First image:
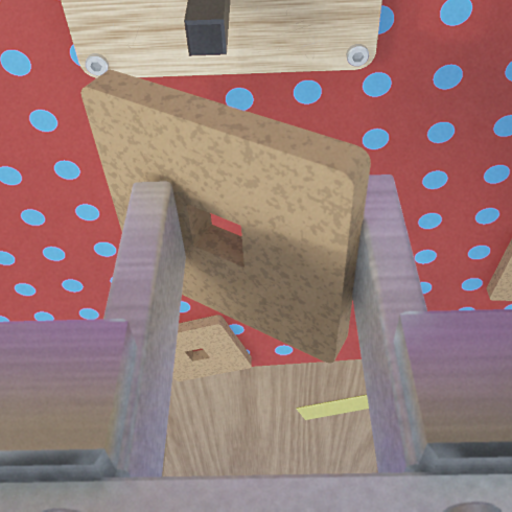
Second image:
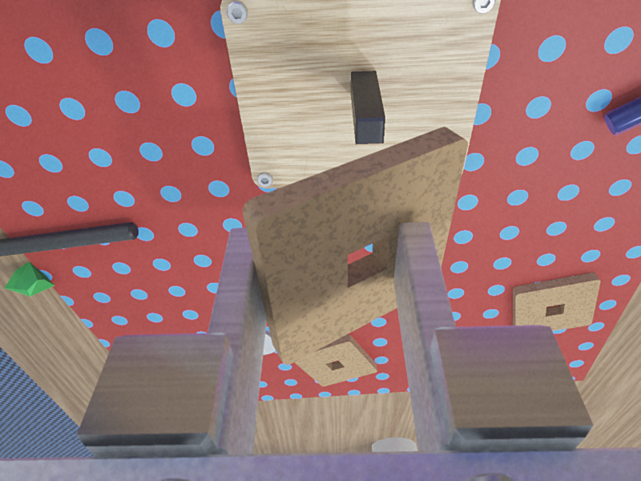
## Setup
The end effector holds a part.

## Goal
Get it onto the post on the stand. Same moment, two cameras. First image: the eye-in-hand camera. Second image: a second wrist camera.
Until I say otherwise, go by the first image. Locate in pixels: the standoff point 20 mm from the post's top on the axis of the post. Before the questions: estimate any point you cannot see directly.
(199, 90)
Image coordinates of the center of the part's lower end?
(234, 213)
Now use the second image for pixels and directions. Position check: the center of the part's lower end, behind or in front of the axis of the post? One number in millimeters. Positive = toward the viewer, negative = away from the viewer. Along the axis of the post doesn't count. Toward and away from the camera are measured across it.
4.3
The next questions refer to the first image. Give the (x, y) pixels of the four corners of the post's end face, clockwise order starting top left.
(187, 25), (220, 23), (223, 53), (191, 54)
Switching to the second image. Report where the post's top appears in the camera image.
(370, 132)
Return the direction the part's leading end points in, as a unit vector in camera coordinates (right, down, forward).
[-0.50, -0.60, 0.62]
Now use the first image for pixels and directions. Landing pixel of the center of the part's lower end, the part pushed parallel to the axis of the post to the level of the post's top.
(240, 52)
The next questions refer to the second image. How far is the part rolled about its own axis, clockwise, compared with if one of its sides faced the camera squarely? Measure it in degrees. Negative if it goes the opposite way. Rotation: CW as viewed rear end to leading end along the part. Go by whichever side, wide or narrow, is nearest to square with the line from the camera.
29
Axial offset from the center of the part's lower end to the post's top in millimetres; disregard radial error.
51.1 mm
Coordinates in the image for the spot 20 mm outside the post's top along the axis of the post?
(375, 171)
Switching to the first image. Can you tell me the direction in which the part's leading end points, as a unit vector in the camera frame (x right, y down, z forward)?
[0.50, -0.62, 0.60]
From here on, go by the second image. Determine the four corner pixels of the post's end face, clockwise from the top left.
(358, 121), (383, 121), (381, 142), (357, 143)
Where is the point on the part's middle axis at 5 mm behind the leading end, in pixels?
(366, 260)
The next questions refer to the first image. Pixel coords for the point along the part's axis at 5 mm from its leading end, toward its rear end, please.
(218, 233)
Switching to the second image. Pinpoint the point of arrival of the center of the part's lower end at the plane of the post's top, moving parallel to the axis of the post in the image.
(345, 122)
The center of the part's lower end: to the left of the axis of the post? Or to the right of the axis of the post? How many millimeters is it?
Left, 7.1 mm
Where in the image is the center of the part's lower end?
(353, 245)
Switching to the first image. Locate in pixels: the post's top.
(205, 39)
